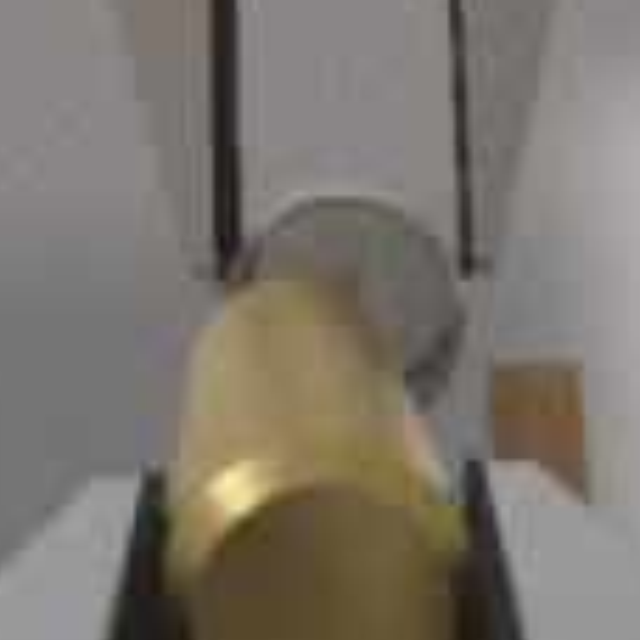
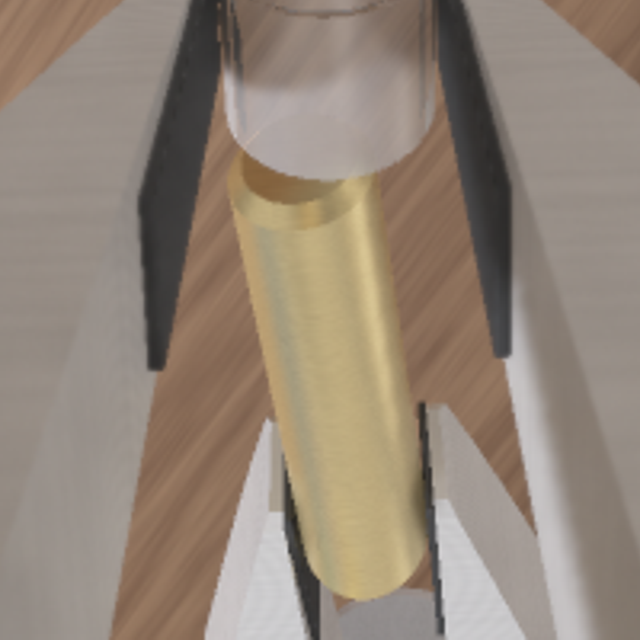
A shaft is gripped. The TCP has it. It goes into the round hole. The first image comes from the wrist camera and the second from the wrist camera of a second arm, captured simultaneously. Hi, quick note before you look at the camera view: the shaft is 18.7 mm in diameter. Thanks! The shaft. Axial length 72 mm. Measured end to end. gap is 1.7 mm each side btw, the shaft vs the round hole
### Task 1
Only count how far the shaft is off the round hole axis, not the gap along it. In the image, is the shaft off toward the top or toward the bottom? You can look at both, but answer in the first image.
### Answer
Bottom
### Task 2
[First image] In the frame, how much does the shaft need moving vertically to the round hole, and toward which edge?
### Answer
3.3 mm, toward the top edge
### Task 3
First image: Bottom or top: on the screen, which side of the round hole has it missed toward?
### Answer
bottom
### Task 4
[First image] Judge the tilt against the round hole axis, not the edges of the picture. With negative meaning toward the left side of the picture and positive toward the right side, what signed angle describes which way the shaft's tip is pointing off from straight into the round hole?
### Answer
-6°
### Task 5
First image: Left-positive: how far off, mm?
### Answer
4.1 mm
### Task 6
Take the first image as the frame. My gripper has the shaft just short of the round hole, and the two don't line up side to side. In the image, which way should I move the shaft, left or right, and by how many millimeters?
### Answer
Right, 4.1 mm
